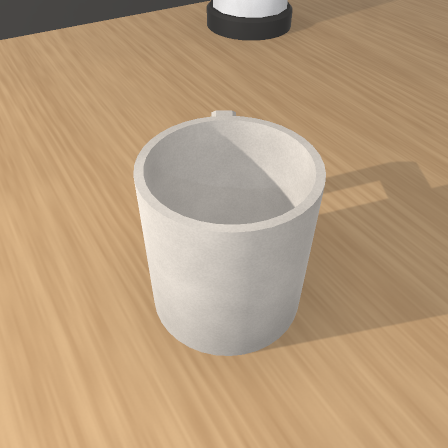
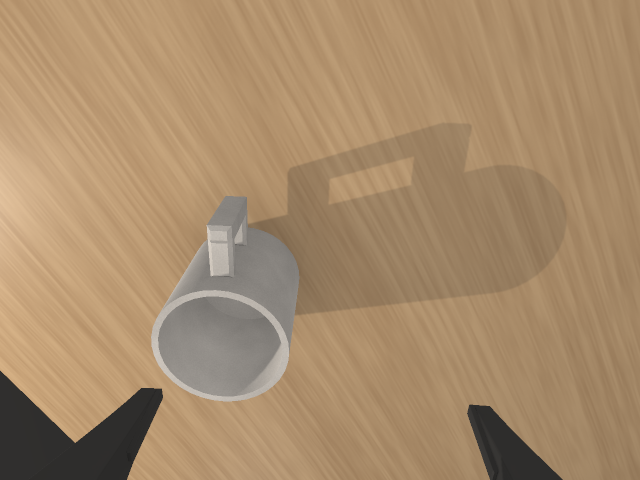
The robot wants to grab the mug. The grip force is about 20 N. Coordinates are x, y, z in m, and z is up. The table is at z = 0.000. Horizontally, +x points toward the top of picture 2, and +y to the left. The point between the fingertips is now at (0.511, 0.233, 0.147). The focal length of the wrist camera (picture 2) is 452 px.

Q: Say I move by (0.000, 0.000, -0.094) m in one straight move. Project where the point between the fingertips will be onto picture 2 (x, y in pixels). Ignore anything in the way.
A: (321, 264)

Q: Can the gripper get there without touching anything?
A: No

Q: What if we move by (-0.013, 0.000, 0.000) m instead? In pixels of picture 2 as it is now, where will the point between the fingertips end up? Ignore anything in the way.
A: (315, 428)
